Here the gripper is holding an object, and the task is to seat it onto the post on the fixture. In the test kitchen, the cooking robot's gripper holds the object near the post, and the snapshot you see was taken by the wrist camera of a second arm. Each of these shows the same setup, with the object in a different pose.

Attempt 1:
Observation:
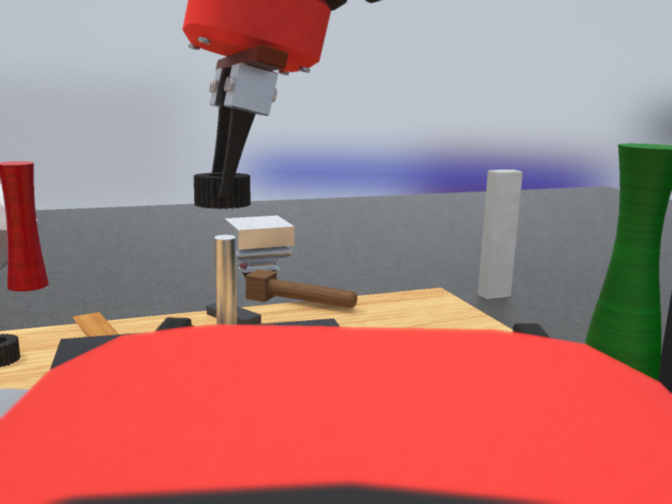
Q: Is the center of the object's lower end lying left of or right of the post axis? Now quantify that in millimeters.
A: Left, 0.7 mm

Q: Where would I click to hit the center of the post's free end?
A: (224, 237)

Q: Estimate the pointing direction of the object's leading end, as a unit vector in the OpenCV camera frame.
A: [-0.02, 0.97, 0.23]

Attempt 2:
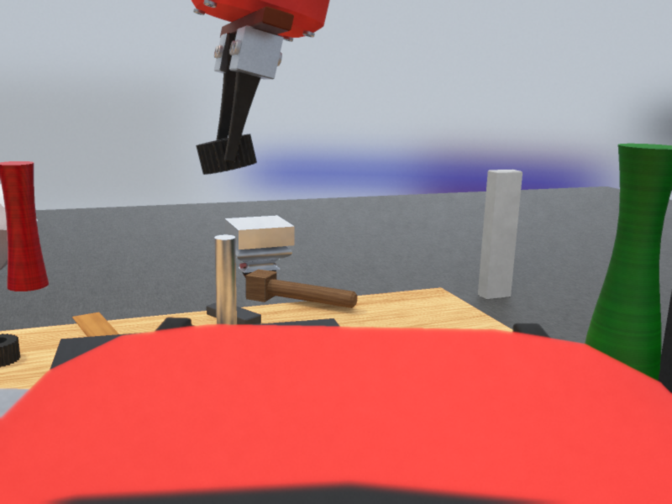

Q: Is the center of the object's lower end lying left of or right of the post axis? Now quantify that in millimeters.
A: Right, 3.0 mm

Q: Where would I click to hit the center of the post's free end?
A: (224, 237)

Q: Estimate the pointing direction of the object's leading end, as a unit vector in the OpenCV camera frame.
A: [0.20, 0.95, 0.23]
